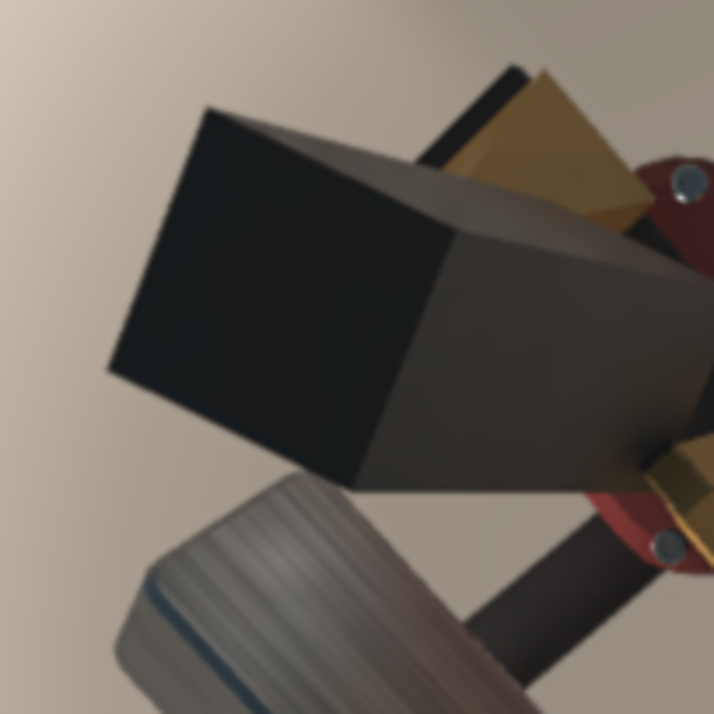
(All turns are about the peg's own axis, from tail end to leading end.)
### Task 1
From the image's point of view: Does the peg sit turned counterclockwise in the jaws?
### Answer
Yes
